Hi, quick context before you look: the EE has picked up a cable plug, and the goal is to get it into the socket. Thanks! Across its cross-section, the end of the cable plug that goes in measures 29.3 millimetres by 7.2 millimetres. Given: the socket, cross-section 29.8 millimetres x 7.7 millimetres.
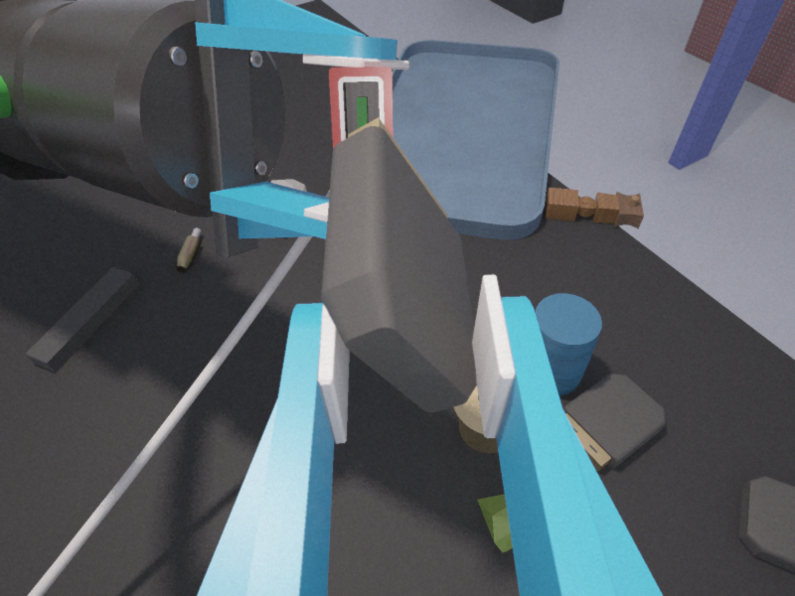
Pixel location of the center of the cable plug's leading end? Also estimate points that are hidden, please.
(401, 177)

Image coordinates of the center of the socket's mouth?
(363, 153)

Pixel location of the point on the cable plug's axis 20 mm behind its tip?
(404, 244)

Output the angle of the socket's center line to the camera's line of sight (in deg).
7

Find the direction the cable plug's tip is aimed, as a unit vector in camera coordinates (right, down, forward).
[-0.03, -0.78, 0.63]

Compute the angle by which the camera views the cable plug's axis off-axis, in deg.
38

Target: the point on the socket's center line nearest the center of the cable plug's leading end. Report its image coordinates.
(361, 158)

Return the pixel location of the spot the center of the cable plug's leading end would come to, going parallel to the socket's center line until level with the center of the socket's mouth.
(400, 170)

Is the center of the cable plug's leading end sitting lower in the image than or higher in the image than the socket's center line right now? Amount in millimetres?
4 mm lower

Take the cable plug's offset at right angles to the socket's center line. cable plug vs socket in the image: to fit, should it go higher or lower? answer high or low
high

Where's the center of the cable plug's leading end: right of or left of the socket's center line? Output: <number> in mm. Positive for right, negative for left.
8

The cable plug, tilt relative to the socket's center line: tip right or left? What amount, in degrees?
1° left

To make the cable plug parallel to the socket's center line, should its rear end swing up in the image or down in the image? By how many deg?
29° up

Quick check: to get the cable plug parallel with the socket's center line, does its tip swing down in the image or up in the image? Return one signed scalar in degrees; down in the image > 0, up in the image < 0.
29

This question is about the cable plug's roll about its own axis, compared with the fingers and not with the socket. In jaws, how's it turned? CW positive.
-30°

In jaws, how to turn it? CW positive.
+30°

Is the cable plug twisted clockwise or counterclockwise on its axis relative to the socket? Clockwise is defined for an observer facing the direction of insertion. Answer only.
Counterclockwise

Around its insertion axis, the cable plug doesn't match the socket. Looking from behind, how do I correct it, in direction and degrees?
Clockwise by 31°
